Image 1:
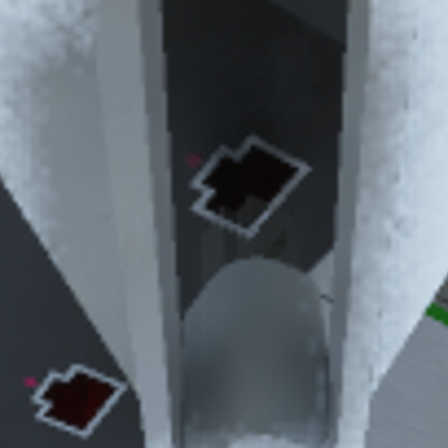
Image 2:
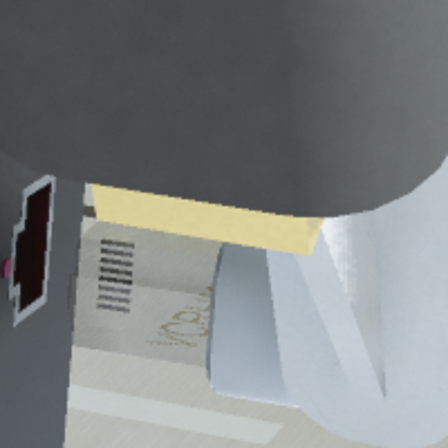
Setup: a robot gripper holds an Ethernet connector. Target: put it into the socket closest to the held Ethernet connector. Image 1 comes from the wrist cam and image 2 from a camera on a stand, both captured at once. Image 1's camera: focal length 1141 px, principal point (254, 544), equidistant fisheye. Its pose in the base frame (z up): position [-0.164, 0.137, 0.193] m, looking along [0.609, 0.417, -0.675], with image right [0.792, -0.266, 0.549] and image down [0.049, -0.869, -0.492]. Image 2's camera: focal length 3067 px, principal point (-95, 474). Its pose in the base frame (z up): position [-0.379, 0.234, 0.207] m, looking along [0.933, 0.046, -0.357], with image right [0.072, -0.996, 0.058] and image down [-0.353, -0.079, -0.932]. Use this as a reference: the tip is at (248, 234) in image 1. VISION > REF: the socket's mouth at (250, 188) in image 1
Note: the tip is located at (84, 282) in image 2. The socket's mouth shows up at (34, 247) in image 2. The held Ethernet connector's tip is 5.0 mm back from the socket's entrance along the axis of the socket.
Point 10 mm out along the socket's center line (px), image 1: (250, 234)
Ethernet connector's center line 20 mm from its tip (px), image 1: (252, 340)
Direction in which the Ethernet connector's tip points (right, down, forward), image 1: [-0.03, -0.81, 0.59]
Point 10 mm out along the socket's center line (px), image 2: (127, 263)
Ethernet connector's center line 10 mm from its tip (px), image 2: (179, 296)
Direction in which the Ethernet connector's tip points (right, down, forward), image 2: [-0.93, -0.17, 0.32]
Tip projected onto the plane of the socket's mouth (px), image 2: (38, 274)
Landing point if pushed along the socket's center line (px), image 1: (248, 211)
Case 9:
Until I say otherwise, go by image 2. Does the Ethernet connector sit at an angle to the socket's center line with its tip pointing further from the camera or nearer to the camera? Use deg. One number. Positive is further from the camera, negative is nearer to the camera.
-1
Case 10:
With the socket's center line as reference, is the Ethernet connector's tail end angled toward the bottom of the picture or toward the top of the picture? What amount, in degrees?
1 degree up
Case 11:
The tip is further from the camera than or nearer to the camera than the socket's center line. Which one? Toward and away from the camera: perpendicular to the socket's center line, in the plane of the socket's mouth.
Further
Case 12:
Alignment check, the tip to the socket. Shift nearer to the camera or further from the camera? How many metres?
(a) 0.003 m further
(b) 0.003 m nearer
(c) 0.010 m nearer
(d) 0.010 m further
b
